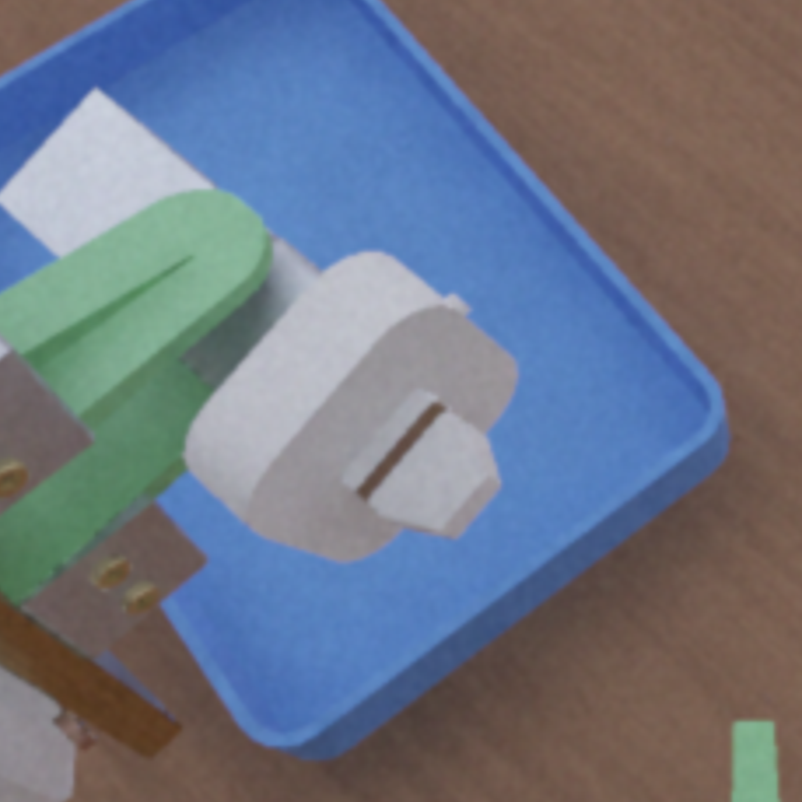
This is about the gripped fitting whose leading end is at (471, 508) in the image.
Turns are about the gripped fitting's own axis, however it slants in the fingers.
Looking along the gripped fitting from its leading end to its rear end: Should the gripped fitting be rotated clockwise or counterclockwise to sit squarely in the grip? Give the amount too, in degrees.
clockwise, 18 degrees

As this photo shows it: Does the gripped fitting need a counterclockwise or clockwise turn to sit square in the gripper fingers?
clockwise
